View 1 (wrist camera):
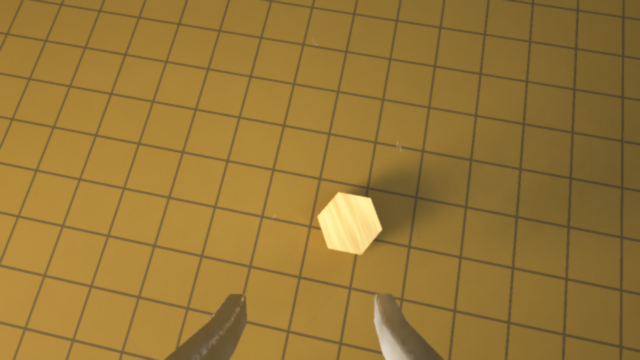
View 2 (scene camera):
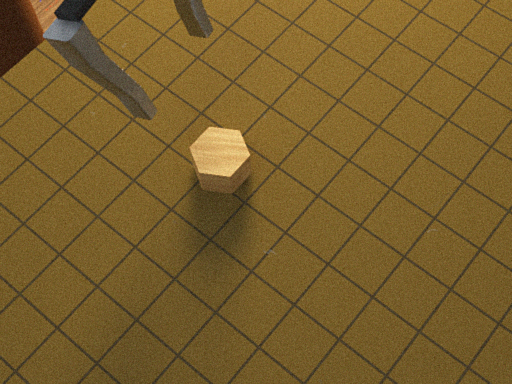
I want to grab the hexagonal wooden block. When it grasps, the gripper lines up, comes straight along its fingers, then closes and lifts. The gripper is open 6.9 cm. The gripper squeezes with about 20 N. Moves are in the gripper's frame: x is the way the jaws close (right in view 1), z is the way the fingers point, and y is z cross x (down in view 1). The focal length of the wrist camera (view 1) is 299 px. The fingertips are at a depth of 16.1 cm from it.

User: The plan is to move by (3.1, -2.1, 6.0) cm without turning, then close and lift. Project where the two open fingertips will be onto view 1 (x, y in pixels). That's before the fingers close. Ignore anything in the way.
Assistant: (308, 235) and (404, 234)

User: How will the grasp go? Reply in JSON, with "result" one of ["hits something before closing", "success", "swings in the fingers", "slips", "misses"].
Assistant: {"result": "success"}
